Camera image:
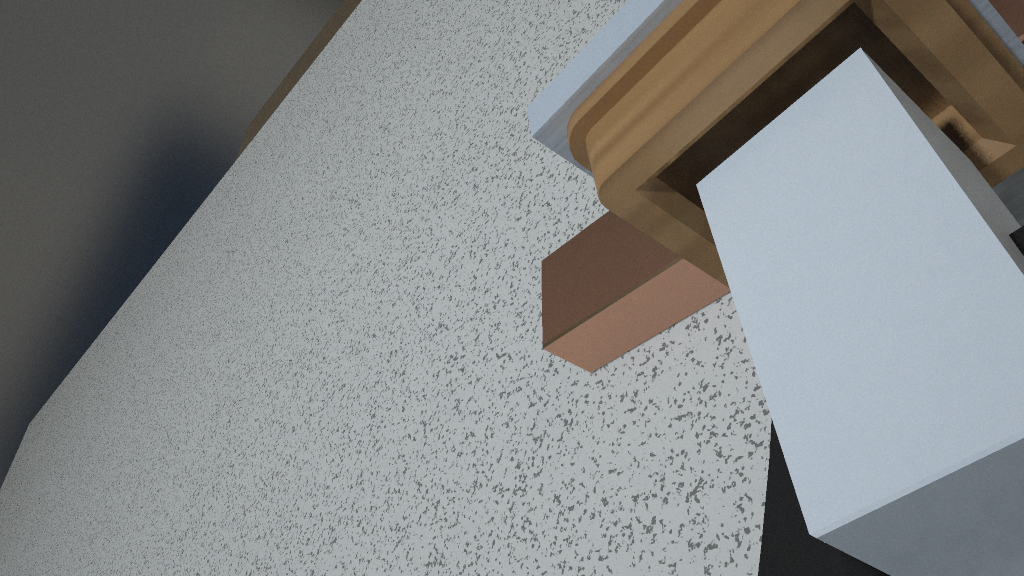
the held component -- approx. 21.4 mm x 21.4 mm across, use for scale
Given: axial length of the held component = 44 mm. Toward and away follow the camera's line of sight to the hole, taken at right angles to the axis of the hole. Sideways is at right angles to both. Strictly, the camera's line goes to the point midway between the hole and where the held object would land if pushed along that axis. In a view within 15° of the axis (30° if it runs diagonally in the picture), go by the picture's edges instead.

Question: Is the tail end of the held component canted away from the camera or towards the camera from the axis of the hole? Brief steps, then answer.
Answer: Tip at (831, 170)
30 mm back along its center line: (942, 377)
If it were straight, that would be at (955, 382)
The difference has a component of 8.7 px towards the camera
At about 6.28 px/mm, that's 8.7 / 6.28 = 1.4 mm
Its tail end leans asin(1.4 / 30) = 3° that way, so its tip points away from the camera
So: Towards

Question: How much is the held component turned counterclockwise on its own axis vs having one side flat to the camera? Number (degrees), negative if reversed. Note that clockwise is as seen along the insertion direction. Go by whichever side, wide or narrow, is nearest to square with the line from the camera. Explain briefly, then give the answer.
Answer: Across its tip, its midline runs from (755, 228) to (917, 105)
Square to the camera, that would run from (743, 215) to (927, 121)
So it's rolled about 15° counterclockwise
So: +15

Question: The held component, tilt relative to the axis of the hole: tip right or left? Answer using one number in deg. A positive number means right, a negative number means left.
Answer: +1

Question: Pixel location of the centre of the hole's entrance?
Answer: (825, 168)

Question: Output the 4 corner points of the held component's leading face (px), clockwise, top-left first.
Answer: (695, 182), (859, 45), (968, 158), (808, 269)

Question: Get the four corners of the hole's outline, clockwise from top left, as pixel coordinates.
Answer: (659, 187), (861, 11), (991, 148), (797, 284)

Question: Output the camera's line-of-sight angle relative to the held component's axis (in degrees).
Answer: 42°

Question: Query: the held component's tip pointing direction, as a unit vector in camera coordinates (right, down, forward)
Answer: [-0.03, -0.69, 0.72]

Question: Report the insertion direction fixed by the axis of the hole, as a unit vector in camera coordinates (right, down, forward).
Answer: [-0.08, -0.71, 0.70]

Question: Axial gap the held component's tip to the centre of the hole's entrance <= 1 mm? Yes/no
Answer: Yes

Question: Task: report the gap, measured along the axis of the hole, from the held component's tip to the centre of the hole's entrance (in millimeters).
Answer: 0.8 mm

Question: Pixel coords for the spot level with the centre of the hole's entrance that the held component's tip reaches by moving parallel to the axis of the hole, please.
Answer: (828, 166)
